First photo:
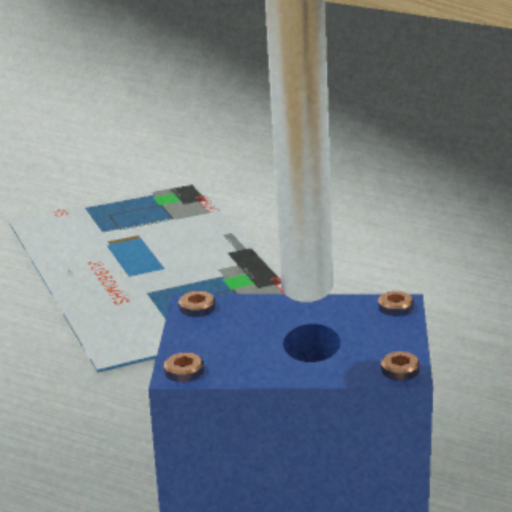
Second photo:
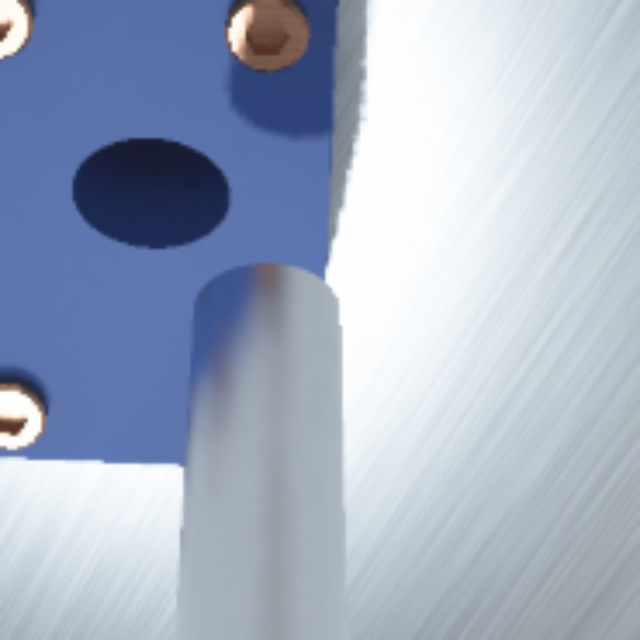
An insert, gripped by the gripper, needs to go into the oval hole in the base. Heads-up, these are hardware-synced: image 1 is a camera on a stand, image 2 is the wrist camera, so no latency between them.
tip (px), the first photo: (307, 283)
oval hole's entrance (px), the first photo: (311, 342)
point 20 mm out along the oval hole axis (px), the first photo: (310, 244)
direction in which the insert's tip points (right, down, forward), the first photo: [-0.01, 0.86, 0.50]
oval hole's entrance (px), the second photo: (151, 193)
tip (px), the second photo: (267, 311)
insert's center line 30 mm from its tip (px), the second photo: (262, 533)
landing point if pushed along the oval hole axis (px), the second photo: (276, 202)
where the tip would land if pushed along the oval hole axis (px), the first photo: (309, 374)
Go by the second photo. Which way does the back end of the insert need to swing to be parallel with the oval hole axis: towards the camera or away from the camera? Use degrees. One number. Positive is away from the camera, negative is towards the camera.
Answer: -1.0
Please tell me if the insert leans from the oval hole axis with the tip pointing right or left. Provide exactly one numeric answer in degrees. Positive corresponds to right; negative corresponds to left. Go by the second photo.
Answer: -1.9
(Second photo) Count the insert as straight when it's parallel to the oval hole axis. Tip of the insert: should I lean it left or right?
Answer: Right.
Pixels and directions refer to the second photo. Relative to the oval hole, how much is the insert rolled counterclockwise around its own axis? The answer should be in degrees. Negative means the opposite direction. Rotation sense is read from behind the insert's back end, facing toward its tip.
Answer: 2.1
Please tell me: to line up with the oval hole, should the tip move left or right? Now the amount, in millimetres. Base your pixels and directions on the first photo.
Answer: right, 0.6 mm
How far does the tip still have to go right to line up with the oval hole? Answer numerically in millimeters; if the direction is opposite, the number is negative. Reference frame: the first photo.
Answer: 0.6
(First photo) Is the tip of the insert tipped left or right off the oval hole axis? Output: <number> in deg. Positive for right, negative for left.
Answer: 1.2
